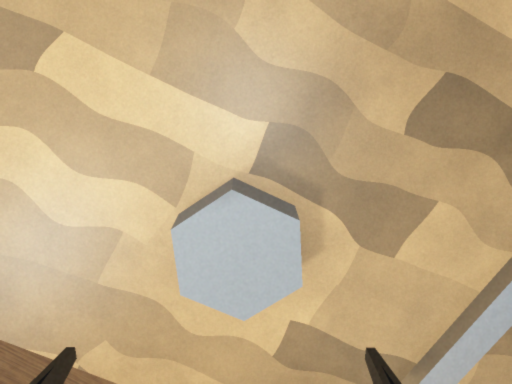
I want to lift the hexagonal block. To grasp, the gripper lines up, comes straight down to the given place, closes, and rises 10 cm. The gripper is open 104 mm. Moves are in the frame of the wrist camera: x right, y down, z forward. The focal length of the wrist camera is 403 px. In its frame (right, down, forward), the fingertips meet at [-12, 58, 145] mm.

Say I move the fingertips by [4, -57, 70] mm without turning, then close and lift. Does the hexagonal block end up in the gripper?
No.

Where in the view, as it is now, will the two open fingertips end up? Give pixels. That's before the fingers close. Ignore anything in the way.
[141, 193] and [336, 194]
